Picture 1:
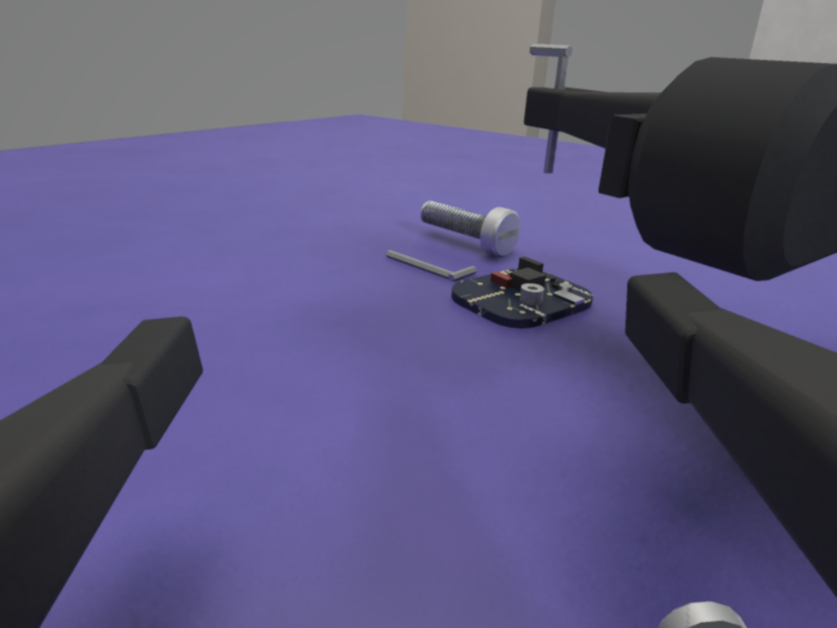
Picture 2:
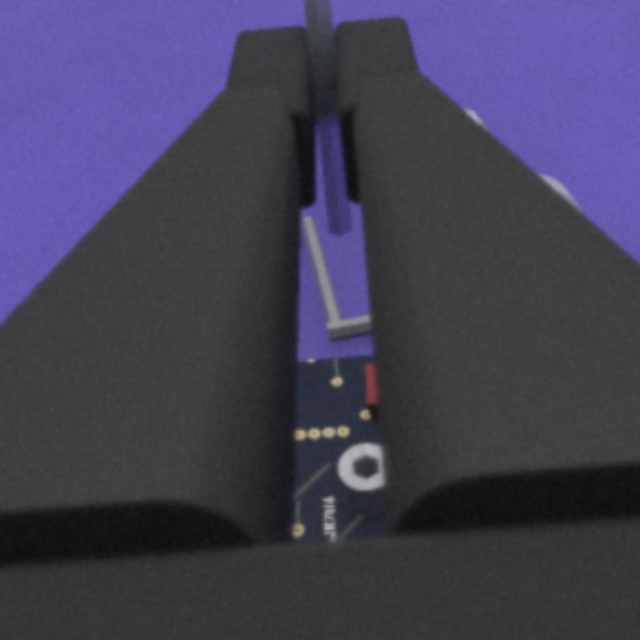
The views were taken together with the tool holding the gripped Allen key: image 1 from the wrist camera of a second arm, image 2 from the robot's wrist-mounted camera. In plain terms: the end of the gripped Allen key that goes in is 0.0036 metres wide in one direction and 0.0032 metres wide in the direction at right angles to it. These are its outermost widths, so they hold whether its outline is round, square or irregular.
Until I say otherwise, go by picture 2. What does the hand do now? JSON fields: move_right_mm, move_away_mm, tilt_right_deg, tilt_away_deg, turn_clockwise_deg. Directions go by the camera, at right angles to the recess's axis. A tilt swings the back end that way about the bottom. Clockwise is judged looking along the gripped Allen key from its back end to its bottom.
{"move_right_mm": 0.1, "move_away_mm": 0.0, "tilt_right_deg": 0, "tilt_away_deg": 0, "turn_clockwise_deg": 0}
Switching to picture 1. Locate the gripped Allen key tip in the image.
(548, 173)
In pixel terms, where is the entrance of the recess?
(532, 287)
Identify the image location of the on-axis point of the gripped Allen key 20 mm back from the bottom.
(556, 113)
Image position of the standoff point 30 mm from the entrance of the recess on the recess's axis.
(543, 210)
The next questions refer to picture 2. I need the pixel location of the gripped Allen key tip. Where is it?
(340, 229)
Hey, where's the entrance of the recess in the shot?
(365, 466)
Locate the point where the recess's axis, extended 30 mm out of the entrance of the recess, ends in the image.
(349, 308)
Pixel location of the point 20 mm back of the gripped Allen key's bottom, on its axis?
(326, 95)
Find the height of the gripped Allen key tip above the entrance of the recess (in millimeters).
43.3 mm
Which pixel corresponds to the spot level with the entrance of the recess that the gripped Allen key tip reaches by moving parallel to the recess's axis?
(365, 466)
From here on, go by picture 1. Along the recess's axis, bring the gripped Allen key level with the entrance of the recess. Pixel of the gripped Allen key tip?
(532, 287)
